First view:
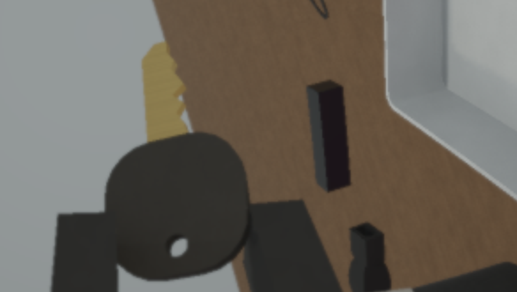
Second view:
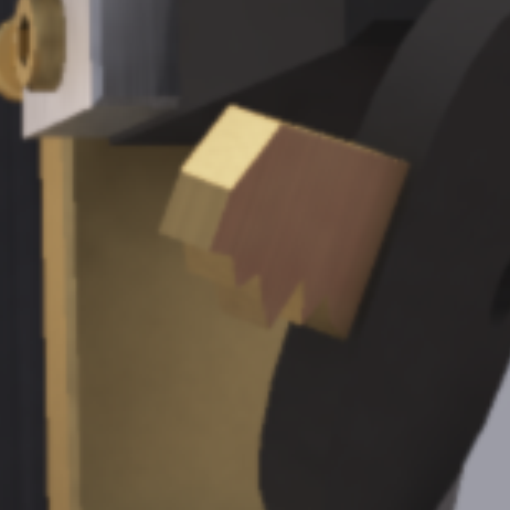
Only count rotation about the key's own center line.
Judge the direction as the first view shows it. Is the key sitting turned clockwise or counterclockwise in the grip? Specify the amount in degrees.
Counterclockwise, 22°
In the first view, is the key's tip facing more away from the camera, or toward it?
Away
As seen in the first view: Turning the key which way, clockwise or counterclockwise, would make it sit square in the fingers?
Clockwise
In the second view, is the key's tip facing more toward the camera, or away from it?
Toward
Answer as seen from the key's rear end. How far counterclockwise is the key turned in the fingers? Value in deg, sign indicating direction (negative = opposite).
22
